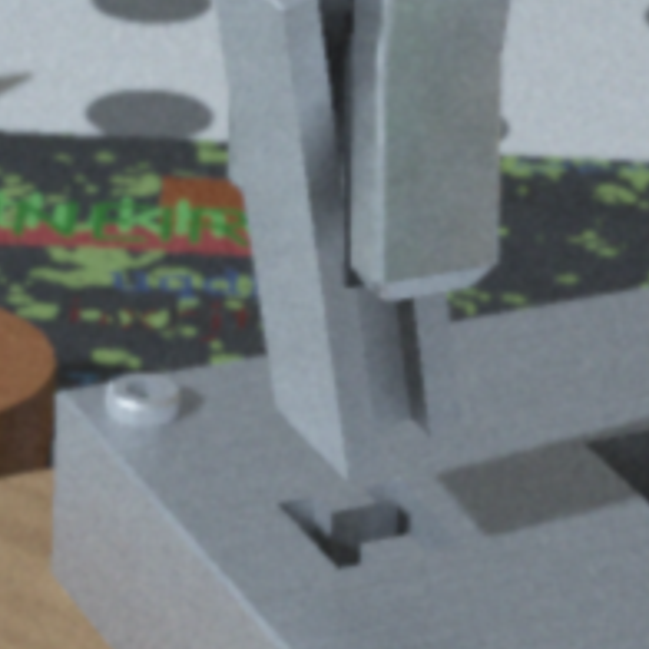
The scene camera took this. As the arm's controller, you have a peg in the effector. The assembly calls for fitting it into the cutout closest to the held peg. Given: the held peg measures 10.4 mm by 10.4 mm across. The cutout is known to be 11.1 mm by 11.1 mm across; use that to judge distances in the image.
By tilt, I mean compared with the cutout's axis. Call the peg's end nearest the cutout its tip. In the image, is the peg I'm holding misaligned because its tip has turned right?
Yes

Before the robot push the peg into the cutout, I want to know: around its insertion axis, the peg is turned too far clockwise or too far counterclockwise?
Too far counterclockwise

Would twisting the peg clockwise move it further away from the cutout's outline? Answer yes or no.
No

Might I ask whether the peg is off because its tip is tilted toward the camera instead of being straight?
No

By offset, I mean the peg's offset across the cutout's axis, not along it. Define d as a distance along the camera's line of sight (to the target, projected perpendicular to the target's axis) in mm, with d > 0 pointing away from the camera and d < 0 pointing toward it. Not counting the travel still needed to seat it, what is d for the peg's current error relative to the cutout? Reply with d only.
-3

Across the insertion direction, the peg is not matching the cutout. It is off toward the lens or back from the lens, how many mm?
Toward the lens, 3 mm.
